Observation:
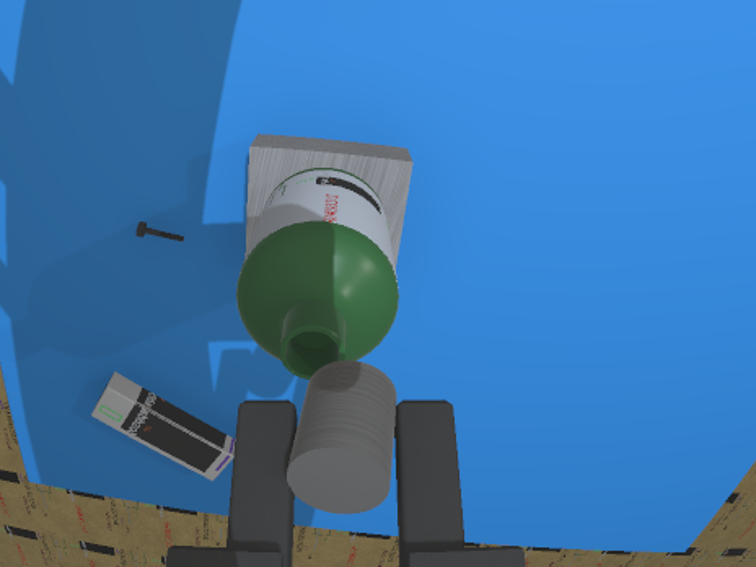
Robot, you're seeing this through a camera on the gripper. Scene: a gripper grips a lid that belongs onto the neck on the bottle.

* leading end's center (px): [351, 394]
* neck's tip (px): [312, 354]
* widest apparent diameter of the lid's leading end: 90 px
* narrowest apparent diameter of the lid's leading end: 66 px
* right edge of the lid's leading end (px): [396, 399]
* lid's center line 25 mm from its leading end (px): [339, 473]
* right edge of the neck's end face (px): [345, 355]
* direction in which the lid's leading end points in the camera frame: [0.11, -0.66, 0.74]
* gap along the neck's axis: 21.1 mm
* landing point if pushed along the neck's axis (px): [351, 347]
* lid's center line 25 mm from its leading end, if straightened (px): [352, 468]
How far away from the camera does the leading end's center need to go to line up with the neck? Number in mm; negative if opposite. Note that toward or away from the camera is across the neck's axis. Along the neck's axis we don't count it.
2.8
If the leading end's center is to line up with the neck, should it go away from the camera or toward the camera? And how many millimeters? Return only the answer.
away, 2.8 mm
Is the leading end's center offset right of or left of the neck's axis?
right
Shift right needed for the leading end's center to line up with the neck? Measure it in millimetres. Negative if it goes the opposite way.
-10.6
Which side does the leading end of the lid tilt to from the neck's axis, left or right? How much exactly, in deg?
right, 6 degrees
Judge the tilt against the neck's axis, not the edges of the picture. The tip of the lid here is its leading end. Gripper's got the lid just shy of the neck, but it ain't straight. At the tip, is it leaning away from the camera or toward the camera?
Toward
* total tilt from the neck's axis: 8 degrees
